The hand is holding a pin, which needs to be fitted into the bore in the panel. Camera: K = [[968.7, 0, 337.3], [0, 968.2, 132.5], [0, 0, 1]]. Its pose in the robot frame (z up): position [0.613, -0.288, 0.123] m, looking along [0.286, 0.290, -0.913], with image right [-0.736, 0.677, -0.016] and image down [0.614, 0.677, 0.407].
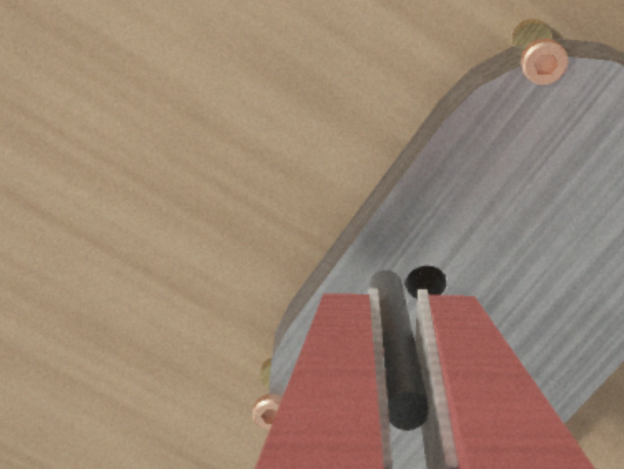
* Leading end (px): (385, 285)
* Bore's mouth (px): (426, 284)
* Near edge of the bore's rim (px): (425, 266)
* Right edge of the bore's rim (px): (446, 282)
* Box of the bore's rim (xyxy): [405, 266, 446, 301]
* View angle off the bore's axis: 33°
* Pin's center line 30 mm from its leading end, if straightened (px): (393, 444)
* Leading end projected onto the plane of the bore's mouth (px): (384, 266)

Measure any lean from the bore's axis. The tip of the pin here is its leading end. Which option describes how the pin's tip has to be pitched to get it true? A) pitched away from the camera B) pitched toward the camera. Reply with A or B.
B

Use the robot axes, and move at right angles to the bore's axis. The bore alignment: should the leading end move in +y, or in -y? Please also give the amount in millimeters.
+y, 6.0 mm

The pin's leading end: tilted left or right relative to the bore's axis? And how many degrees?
Left, 3°

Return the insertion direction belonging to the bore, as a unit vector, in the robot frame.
[0.00, 0.00, -1.00]

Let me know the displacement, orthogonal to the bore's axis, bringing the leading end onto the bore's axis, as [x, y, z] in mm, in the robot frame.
[-2.4, 6.0, 0.0]

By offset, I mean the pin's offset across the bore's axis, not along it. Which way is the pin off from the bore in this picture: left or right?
left

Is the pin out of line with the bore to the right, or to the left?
left

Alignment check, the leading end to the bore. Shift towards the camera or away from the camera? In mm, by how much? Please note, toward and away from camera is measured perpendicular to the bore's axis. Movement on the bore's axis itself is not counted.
Away, 3.4 mm

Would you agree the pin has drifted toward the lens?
Yes

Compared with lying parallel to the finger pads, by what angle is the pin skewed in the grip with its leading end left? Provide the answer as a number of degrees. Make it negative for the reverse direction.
1

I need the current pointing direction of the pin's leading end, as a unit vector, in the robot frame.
[0.14, 0.09, -0.99]
